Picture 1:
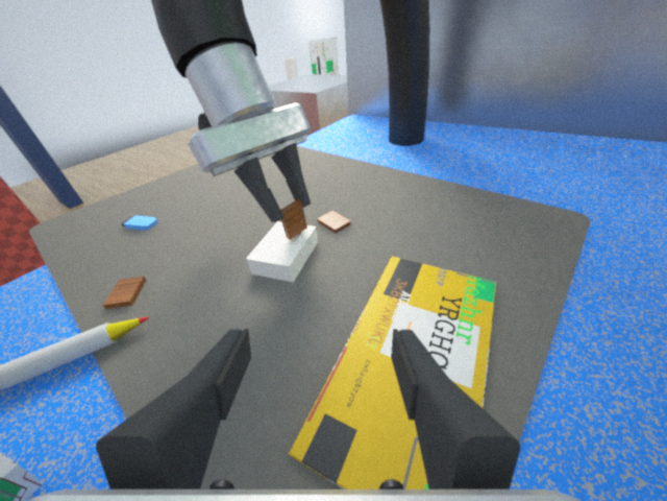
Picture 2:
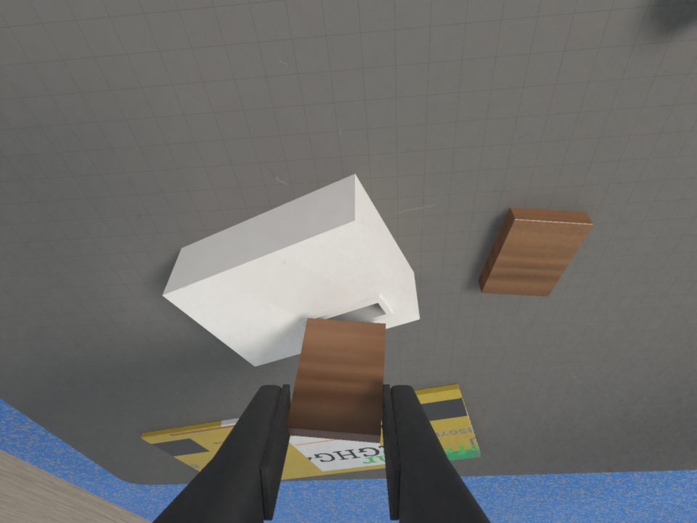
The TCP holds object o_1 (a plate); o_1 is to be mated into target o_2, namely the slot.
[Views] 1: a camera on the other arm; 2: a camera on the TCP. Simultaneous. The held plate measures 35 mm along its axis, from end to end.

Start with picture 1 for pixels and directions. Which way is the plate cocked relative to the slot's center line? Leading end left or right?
Right
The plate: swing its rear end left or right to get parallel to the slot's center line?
Right
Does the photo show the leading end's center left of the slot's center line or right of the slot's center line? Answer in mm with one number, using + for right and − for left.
0
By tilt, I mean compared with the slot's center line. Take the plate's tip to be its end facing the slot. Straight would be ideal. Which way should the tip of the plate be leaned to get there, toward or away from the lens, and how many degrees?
Toward the lens, 5°
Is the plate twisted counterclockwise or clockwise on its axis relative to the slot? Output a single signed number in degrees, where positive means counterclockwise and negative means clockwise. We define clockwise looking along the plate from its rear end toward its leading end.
-27
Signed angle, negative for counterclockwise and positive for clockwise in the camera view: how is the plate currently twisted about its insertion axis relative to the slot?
27°
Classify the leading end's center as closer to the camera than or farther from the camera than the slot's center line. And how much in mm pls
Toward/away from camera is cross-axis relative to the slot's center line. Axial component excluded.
0 mm
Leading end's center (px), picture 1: (297, 232)
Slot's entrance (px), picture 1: (297, 234)
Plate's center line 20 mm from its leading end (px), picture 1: (293, 218)
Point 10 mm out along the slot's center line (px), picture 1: (295, 227)
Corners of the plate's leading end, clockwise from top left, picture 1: (286, 238), (304, 225), (307, 228), (289, 240)
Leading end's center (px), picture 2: (346, 325)
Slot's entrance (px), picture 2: (346, 319)
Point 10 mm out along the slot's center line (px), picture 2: (346, 345)
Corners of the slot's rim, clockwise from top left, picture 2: (308, 324), (378, 302), (386, 314), (318, 334)
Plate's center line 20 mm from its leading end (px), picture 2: (340, 382)
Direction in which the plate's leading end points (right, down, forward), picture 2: [0.09, -0.75, 0.65]
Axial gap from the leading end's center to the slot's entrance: 2 mm
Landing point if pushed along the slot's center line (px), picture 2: (346, 319)
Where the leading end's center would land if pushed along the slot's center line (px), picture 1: (297, 234)
